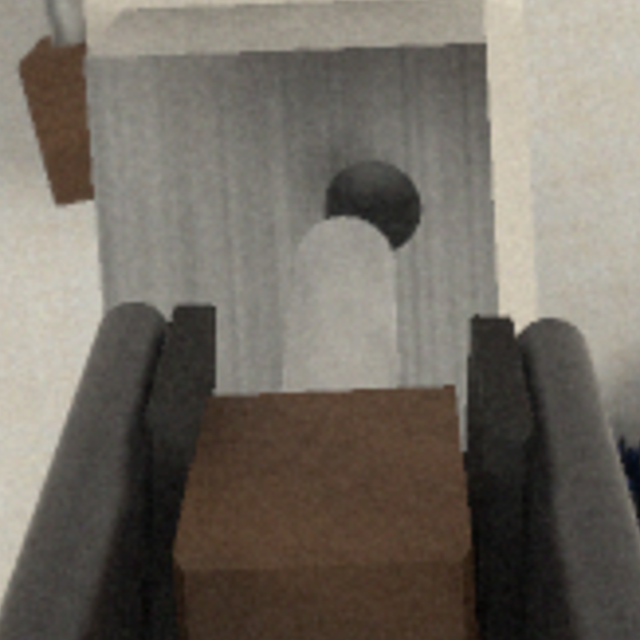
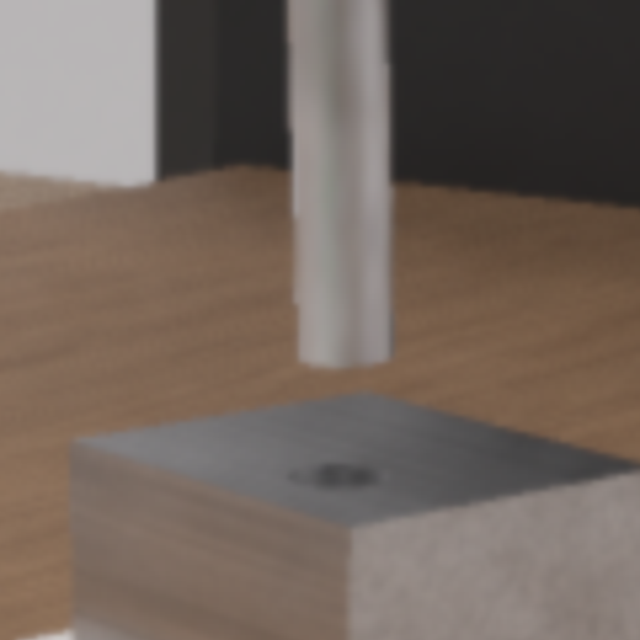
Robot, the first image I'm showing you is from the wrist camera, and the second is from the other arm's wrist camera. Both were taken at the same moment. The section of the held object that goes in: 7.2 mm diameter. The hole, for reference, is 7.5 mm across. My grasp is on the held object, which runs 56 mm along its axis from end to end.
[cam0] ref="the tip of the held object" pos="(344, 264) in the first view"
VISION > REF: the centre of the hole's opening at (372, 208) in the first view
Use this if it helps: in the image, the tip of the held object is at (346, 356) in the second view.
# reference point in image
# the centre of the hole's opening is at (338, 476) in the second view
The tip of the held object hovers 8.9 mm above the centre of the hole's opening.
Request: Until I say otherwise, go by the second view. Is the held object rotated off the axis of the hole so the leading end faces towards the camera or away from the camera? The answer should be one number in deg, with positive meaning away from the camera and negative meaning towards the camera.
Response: 1

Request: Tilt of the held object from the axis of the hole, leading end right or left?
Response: right

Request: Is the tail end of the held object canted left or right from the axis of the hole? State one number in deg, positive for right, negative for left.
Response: -2

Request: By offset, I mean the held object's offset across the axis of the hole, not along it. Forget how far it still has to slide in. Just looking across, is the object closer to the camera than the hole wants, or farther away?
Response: farther away

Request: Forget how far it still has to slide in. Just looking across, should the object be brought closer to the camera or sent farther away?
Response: closer
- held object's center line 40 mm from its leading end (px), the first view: (335, 530)
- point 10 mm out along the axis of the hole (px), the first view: (365, 252)
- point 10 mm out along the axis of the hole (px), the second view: (340, 346)
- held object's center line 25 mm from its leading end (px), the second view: (337, 23)
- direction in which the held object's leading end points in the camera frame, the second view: [0.05, 0.96, 0.29]
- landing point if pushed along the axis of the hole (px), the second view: (344, 470)
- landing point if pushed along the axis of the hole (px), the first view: (351, 224)

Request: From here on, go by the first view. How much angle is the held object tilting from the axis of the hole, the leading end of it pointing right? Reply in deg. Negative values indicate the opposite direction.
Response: -3

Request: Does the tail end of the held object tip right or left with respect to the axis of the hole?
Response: right
